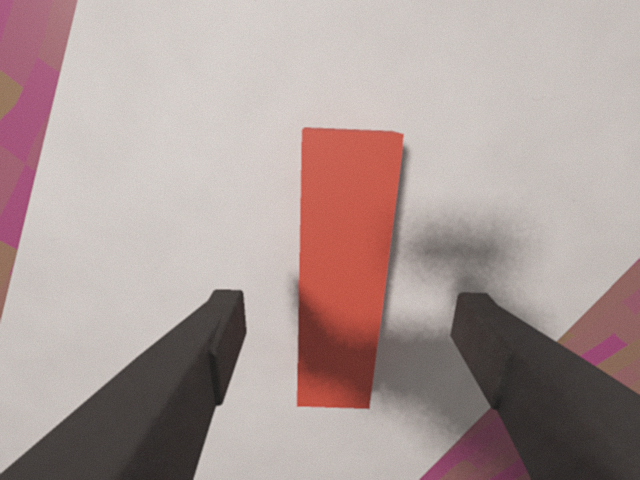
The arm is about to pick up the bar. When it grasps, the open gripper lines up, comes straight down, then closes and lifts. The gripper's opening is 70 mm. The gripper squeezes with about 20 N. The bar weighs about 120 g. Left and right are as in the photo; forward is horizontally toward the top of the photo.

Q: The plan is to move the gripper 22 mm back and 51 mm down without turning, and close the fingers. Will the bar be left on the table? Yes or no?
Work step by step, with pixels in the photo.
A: Open fingertips: (272, 293) and (410, 295)
Their height above the table: 11 mm
Way in: clear.
The fingers overlap it by 12 mm from their tips.
Width at the pads: 39 mm
Once gripped, the pads press on it head-on.
Weight: about 120 g
Center of mass: (340, 281), 8 mm horizontally from the middle of where it's gripped
The pads can hold that.
Answer: No

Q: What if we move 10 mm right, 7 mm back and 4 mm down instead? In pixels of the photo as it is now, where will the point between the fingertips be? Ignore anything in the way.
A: (376, 324)
